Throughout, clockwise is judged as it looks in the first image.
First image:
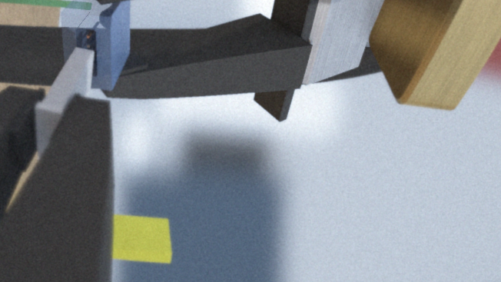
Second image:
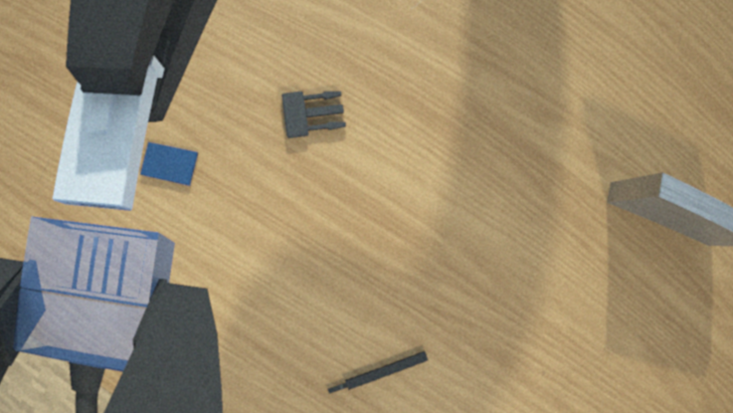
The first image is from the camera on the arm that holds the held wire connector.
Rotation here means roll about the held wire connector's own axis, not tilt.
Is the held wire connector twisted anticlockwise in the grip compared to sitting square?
no

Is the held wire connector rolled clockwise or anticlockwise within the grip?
clockwise

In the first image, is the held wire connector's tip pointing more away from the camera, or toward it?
away
